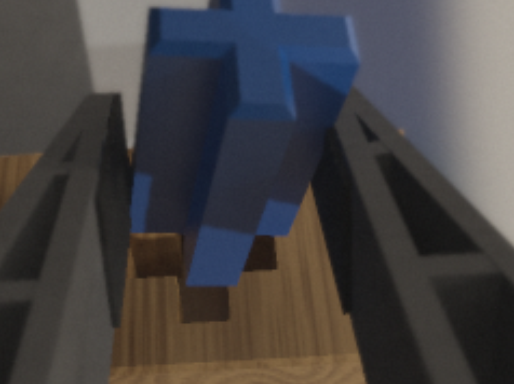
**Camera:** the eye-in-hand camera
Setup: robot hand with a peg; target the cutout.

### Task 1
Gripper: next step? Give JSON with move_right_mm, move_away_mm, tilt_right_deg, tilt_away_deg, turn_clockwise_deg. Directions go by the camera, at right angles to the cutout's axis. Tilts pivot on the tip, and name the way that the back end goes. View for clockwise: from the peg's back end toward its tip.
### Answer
{"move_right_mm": -1.4, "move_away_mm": 1.7, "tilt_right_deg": -10, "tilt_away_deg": 0, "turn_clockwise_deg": 0}
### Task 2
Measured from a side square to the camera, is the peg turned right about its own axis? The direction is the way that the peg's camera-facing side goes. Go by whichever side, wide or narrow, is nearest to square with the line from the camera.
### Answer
Yes
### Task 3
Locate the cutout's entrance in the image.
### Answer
(200, 251)
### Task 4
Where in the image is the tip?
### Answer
(206, 216)
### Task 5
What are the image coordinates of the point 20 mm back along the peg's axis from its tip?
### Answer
(226, 138)
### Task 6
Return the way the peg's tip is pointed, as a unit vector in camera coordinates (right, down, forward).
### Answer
[-0.11, 0.59, 0.80]
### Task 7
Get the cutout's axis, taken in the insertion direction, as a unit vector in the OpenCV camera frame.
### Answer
[0.07, 0.58, 0.81]
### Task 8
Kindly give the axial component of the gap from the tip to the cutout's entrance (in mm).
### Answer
14
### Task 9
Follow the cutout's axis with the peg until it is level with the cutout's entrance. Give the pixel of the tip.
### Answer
(210, 260)
